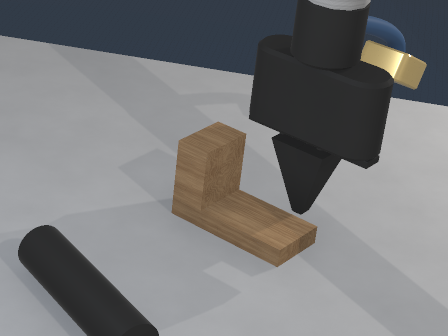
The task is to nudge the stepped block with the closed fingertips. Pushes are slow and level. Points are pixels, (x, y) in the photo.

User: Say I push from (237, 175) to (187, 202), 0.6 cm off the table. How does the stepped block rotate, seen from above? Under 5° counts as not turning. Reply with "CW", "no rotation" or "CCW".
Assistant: CCW
